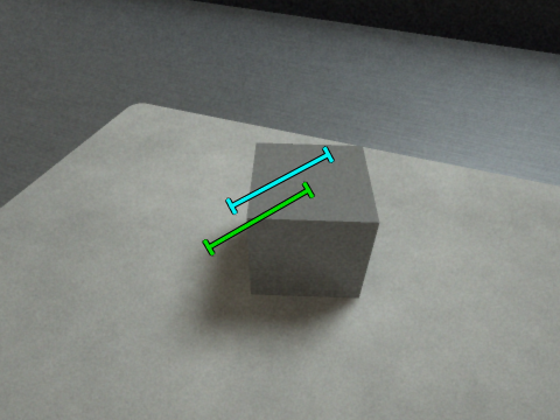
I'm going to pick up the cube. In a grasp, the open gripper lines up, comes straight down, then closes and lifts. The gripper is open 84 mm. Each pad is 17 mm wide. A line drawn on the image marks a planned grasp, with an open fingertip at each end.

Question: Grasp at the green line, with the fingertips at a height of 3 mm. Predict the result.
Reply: It slips out as the fingers close.
